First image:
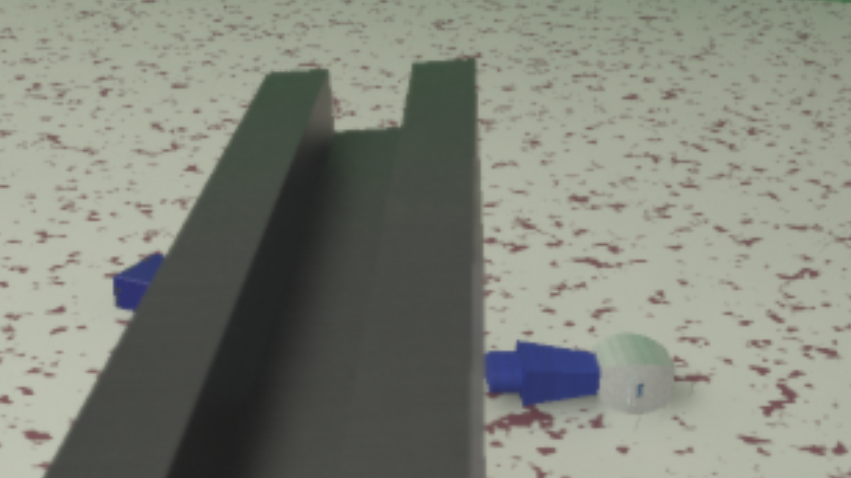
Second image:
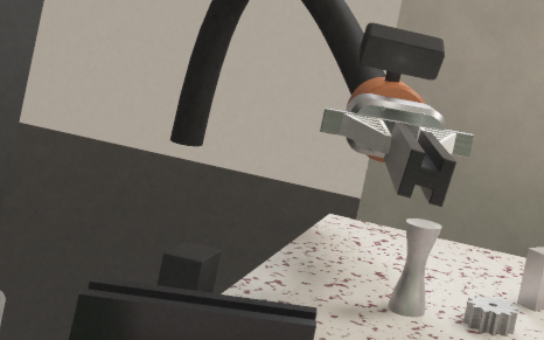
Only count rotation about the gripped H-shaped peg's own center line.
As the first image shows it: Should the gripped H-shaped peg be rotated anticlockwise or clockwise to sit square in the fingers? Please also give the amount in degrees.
6.1° clockwise
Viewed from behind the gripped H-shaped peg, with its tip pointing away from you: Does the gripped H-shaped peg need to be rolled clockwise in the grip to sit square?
yes
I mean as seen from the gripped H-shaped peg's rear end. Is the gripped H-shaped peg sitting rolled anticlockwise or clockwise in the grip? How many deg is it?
6.1° anticlockwise
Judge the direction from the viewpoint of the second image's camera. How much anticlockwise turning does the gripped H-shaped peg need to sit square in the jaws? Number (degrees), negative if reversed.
6.1
